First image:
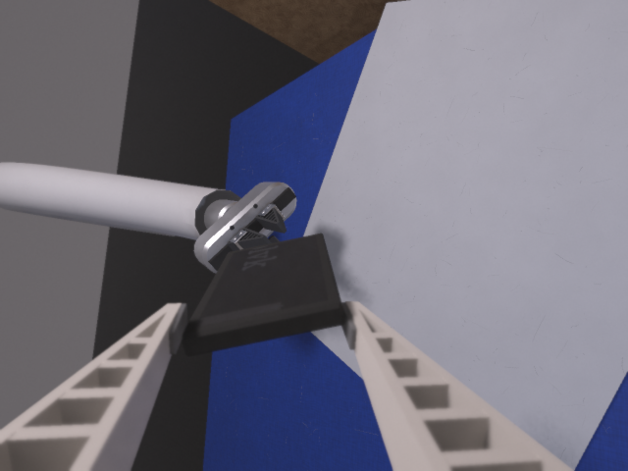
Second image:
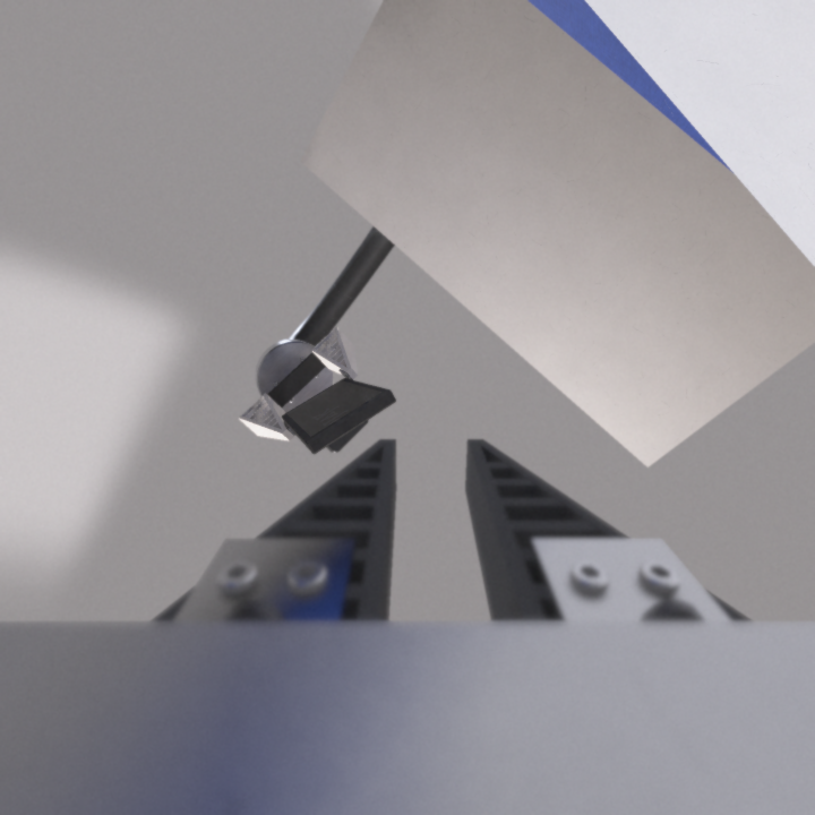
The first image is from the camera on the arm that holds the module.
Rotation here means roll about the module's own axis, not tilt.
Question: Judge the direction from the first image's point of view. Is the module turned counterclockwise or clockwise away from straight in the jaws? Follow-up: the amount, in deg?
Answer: Counterclockwise, 13 deg

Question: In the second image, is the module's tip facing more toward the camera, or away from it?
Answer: Toward

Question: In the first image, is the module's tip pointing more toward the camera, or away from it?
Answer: Away

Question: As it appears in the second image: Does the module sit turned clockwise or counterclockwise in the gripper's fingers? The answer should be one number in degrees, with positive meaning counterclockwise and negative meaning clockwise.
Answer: -13
